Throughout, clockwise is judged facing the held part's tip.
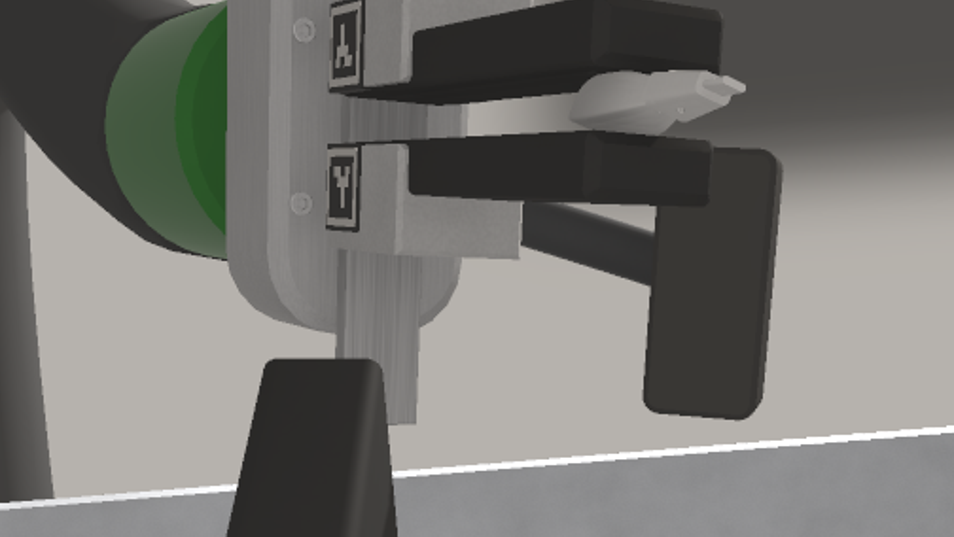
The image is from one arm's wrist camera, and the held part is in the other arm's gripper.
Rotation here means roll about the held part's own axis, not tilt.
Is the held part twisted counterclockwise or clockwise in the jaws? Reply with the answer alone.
clockwise
